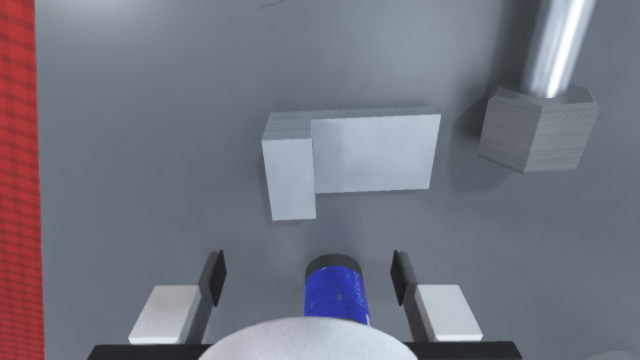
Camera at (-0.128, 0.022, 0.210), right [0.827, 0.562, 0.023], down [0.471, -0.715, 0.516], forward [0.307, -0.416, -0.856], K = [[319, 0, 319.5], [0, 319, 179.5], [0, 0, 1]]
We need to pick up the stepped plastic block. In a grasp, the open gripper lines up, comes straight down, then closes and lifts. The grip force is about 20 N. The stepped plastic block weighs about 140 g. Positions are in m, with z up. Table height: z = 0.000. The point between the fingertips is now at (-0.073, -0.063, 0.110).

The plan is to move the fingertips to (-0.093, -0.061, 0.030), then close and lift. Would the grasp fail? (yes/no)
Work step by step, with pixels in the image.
Open fingertips: (227, 152) and (342, 153)
Their height above the table: 0.030 m
Way in: clear.
The fingers overlap it by 0.017 m from their tips.
Width at the pads: 0.028 m
Once gripped, the pads press on it head-on.
Weight: about 140 g
Center of mass: (335, 157), 0.031 m horizontally from the middle of where it's gripped
The pads can hold that.
Answer: no

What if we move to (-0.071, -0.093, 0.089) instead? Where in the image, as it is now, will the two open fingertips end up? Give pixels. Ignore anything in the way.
(212, 268) and (349, 268)

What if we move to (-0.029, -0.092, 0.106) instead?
(281, 323) and (418, 322)

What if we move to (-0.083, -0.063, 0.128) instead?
(189, 287) and (382, 286)

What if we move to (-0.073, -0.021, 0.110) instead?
(273, 194) and (463, 195)
